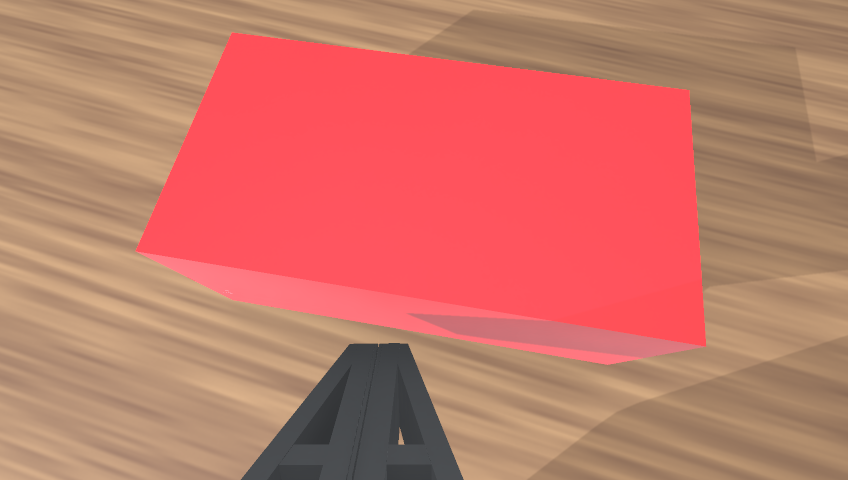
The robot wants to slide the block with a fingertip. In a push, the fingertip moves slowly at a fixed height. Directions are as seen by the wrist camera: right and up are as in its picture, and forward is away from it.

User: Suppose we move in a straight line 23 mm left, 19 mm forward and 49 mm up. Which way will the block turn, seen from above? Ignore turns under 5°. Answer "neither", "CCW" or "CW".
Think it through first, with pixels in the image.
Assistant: The push goes from [380, 374] to [297, 158].
In the image, it goes mostly up.
The center of mass is at [431, 208]. Projected to the push's height, it's at [431, 197].
The push's line passes left of the center of mass.
Pushing up, left of the center of mass, turns it clockwise.
Answer: CW
